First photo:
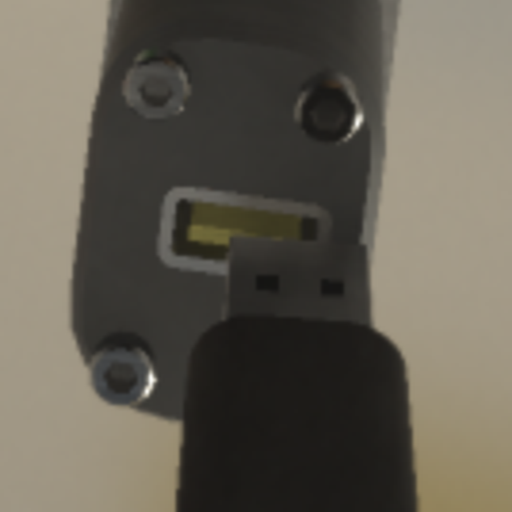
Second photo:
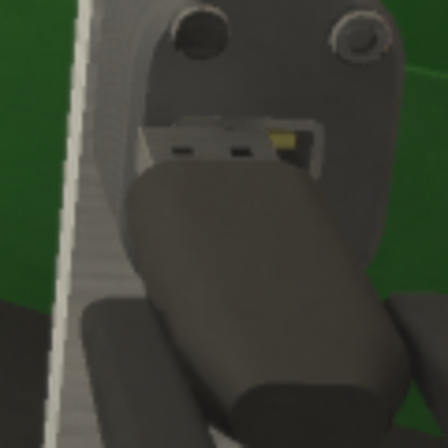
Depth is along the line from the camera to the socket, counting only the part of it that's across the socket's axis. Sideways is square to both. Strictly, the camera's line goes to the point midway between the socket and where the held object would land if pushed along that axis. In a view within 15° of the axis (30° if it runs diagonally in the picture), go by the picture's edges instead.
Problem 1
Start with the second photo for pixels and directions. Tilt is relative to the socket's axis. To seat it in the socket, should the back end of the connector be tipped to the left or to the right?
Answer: right

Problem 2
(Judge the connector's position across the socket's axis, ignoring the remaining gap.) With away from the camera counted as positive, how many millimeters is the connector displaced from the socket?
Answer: -3.1 mm

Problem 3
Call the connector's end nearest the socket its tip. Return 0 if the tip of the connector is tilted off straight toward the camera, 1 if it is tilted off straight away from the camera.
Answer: 1

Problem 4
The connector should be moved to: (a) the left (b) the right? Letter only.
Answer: b
